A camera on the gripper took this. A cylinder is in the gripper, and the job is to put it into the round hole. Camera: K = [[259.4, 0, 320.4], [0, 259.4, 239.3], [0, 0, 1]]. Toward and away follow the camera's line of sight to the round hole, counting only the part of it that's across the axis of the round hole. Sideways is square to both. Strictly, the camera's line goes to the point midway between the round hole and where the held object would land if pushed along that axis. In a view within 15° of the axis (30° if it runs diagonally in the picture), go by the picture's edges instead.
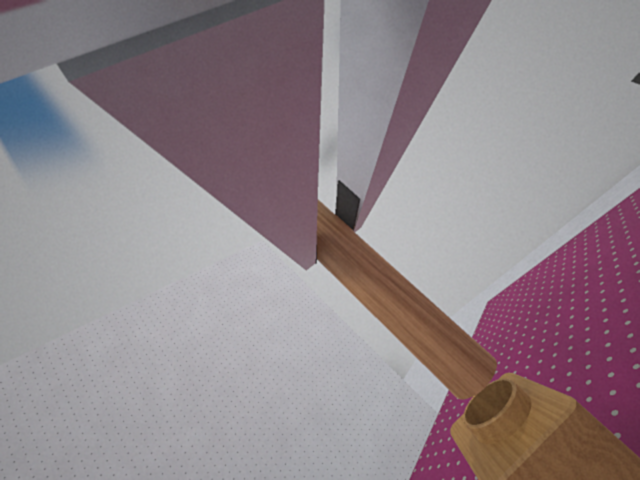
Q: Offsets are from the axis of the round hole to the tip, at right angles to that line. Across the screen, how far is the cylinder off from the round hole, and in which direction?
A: 3 mm to the right

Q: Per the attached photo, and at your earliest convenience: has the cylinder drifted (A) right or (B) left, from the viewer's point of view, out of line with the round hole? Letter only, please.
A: A

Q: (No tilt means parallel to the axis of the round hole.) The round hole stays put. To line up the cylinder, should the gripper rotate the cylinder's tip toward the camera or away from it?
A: Rotate the tip 6° toward the camera.

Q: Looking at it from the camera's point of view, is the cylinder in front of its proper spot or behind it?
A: front

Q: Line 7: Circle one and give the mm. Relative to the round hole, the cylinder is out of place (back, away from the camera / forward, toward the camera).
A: Forward, toward the camera, 4 mm

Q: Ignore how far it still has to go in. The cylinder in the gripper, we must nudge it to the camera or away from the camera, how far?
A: Away from the camera, 4 mm.
